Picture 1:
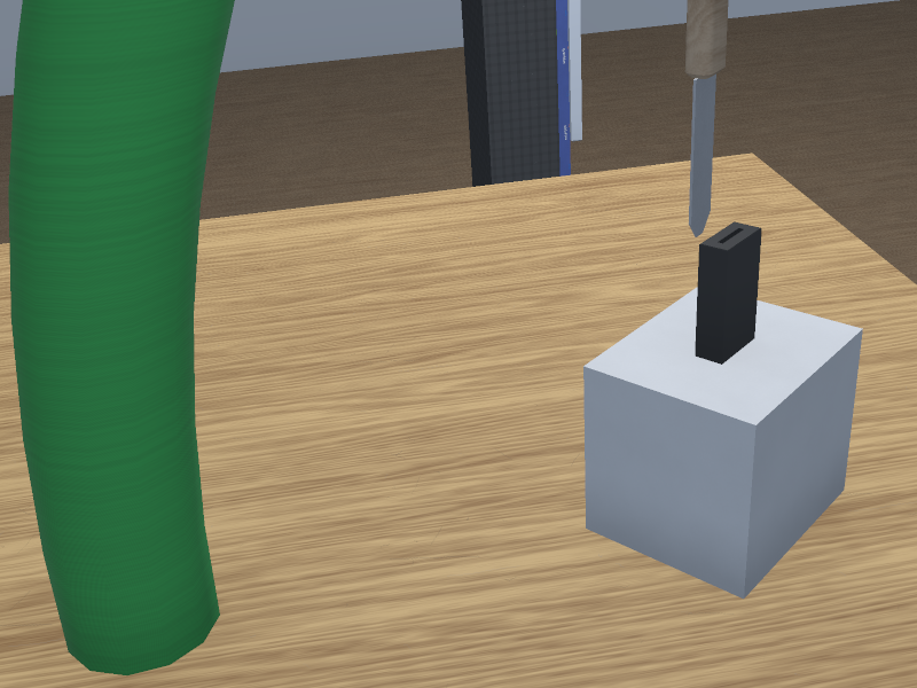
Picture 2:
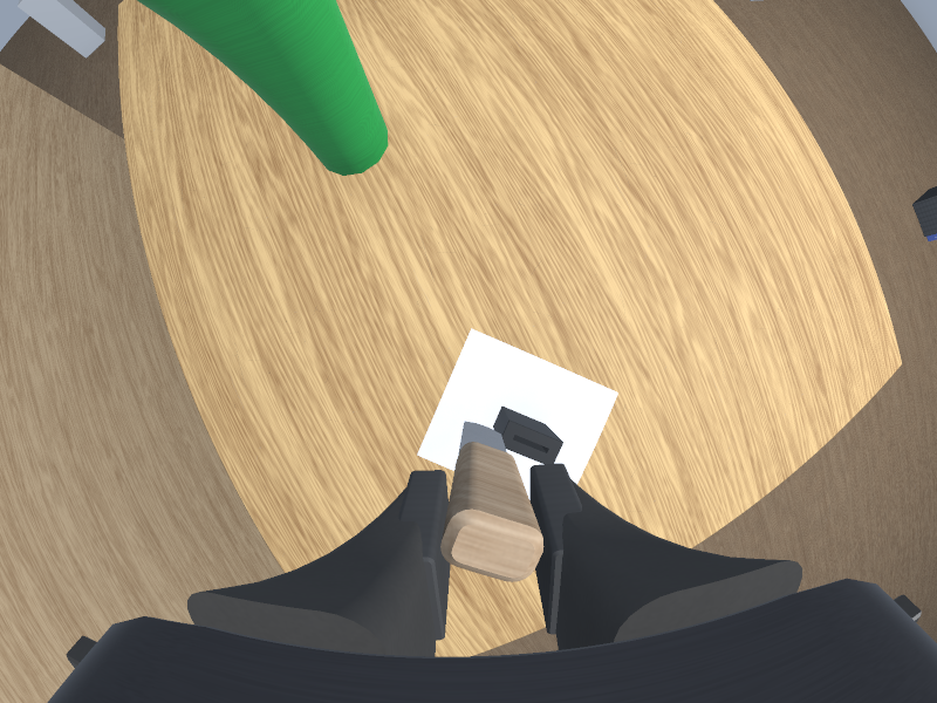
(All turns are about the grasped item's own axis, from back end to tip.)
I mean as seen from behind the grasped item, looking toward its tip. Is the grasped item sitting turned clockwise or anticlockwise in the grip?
clockwise
